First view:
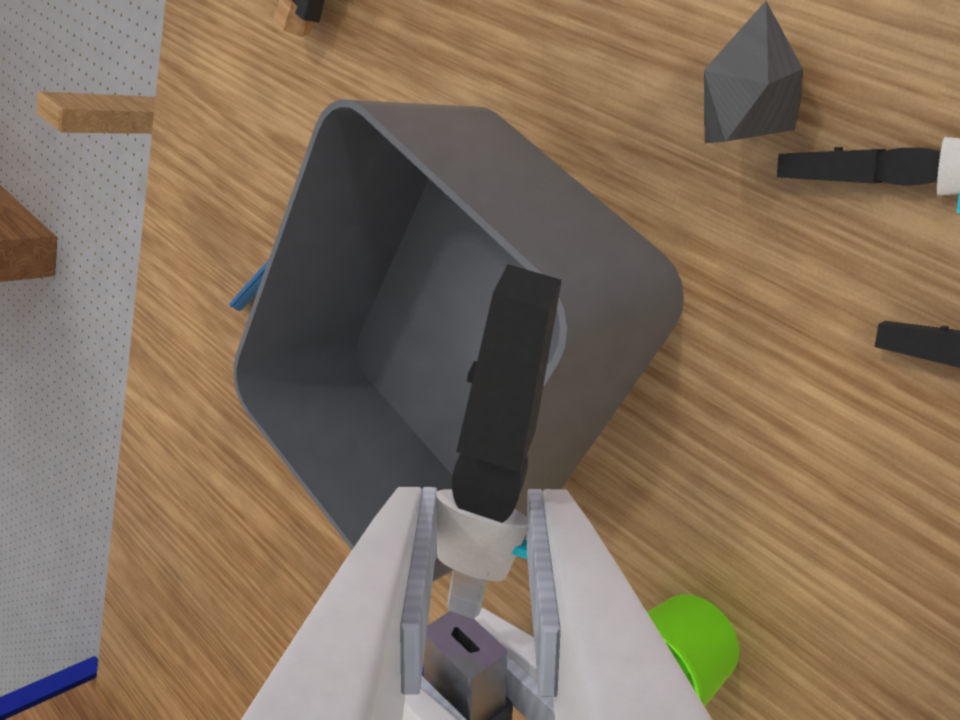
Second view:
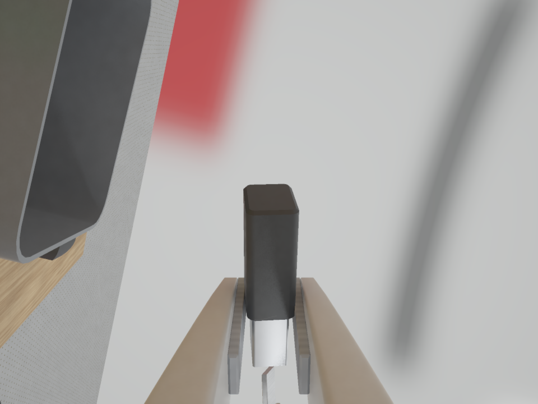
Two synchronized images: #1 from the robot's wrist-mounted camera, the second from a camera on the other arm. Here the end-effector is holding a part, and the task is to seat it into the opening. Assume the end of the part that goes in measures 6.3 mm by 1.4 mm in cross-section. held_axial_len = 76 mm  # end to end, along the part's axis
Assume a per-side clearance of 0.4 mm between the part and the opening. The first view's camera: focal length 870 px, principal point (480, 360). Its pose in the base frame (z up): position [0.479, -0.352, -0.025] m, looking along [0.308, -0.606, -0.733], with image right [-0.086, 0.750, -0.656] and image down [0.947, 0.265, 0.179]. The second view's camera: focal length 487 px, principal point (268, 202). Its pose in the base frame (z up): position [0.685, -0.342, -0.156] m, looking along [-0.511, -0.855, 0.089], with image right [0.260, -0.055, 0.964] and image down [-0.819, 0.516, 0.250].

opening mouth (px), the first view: (464, 640)
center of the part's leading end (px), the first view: (462, 611)
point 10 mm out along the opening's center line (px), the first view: (464, 604)
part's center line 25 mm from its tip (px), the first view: (478, 531)
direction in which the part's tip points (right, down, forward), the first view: [-0.12, 0.72, 0.68]
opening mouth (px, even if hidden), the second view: (267, 348)
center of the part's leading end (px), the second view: (268, 369)
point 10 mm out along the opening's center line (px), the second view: (267, 375)
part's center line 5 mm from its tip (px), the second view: (269, 385)
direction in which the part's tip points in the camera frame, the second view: [-0.03, -0.97, -0.22]
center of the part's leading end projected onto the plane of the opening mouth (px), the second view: (268, 347)
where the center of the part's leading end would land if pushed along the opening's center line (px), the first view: (462, 640)
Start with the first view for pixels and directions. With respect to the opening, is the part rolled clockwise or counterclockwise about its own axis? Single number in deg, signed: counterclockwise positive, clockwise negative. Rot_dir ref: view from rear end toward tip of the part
32.4
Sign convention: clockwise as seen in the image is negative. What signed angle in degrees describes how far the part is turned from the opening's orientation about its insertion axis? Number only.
32.4
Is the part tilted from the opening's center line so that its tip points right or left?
left
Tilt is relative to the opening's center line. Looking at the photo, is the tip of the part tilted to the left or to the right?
To the left.
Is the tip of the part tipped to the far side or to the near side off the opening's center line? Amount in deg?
10.0° to the far side
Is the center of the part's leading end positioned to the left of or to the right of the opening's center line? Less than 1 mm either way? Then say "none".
none
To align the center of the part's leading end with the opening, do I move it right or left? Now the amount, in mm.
0.4 mm right
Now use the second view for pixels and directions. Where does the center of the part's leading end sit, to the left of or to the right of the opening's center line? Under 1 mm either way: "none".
none
